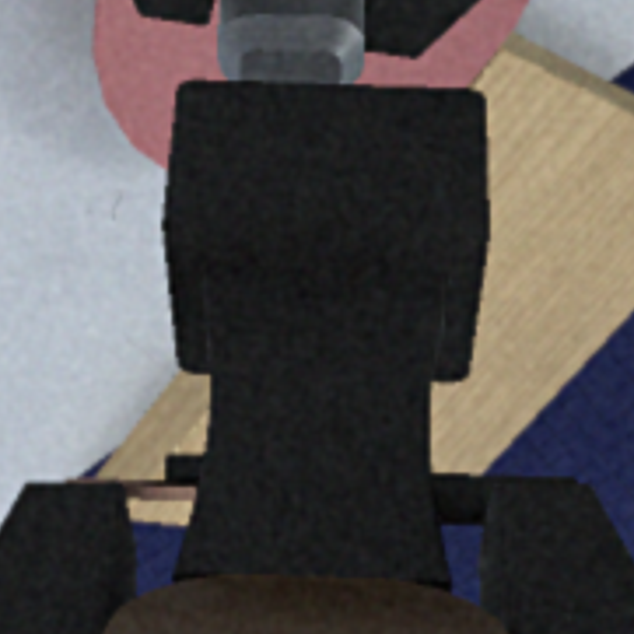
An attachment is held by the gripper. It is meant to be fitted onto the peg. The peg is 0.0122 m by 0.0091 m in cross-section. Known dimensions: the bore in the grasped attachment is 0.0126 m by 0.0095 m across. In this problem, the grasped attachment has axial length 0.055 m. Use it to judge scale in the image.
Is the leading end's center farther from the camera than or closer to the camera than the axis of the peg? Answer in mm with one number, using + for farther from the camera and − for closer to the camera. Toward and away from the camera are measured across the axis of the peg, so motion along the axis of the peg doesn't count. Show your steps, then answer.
Leading end at (329, 171), peg at (290, 72)
Gap along the axis ≈ 8.5 mm
Pushed straight on, it lands at (330, 91)
Its miss has a component of 18.0 px farther from the camera
Scale that way ≈ 8.23 px/mm
Offset = 18.0 / 8.23 = 2.2 mm
=> 2.2
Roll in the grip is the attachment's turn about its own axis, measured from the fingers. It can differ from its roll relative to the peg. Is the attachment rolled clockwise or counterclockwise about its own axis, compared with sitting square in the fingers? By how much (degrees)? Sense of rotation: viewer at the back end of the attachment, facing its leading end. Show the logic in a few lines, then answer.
Across its leading end, its midline runs from (183, 166) to (476, 176)
Square in the fingers, that would run from (183, 166) to (476, 176)
So it's rolled about 0°
=> 0 degrees
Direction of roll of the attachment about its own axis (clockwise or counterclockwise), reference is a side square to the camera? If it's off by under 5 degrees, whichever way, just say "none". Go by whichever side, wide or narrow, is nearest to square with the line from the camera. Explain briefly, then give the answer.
Across its leading end, its midline runs from (183, 166) to (476, 176)
Square to the camera, that would run from (182, 165) to (476, 177)
So it's rolled about 1° counterclockwise
=> none
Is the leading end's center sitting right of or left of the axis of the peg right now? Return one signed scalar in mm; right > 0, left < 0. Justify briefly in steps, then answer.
Leading end at (329, 171), peg at (290, 72)
Gap along the axis ≈ 8.5 mm
Pushed straight on, it lands at (330, 91)
Its miss has a component of 40.6 px right
Scale that way ≈ 12.07 px/mm
Offset = 40.6 / 12.07 = 3.4 mm
=> 3.4
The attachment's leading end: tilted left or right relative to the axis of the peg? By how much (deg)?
Right, 1 degree
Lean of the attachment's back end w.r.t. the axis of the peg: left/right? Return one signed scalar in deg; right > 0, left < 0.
-1
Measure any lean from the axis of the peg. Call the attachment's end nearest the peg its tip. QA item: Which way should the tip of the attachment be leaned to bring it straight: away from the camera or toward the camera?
The tip should be leaned 2° toward the camera.
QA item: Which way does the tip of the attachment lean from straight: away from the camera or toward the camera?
The tip leans 2° away from the camera.
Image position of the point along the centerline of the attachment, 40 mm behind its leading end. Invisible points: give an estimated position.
(311, 619)
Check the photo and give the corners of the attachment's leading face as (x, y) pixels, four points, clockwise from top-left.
(174, 75), (488, 85), (466, 255), (190, 246)
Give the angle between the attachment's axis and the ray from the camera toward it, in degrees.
49 degrees
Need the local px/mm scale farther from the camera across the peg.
8.3
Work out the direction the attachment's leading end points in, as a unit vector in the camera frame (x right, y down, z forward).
[0.03, -0.84, 0.55]
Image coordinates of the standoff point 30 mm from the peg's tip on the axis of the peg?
(281, 381)
